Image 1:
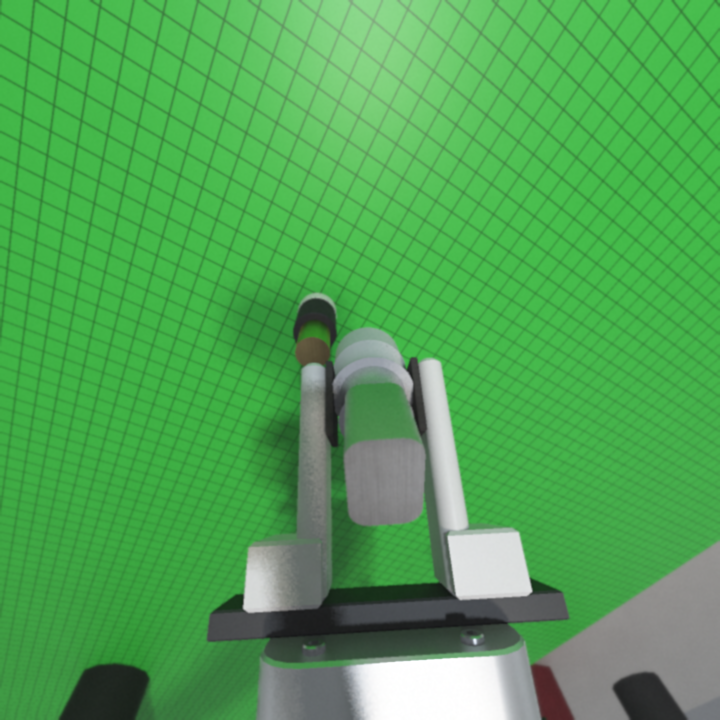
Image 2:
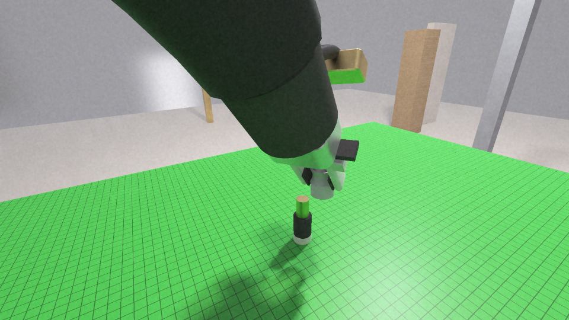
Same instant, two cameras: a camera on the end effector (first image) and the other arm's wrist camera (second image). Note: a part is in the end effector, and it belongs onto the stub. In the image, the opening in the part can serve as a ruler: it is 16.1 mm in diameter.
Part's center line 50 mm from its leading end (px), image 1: [377, 432]
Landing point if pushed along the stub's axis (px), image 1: [364, 346]
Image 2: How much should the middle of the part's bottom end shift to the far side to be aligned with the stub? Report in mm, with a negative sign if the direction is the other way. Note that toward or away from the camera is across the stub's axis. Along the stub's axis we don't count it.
6.8
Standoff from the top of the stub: 11.2 mm
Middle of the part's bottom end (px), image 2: [322, 194]
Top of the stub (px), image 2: [302, 198]
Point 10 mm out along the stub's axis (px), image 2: [302, 191]
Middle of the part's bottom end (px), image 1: [367, 357]
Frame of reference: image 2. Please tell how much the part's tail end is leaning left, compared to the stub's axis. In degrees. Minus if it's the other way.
1
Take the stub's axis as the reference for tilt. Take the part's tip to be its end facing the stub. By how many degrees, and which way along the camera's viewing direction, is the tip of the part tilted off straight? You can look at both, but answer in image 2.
4° toward the camera
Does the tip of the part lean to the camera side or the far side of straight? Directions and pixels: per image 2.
It leans to the camera side, by 4°.
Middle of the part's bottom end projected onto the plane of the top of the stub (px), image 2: [321, 202]
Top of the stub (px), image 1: [312, 353]
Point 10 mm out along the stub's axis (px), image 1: [311, 363]
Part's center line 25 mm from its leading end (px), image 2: [322, 173]
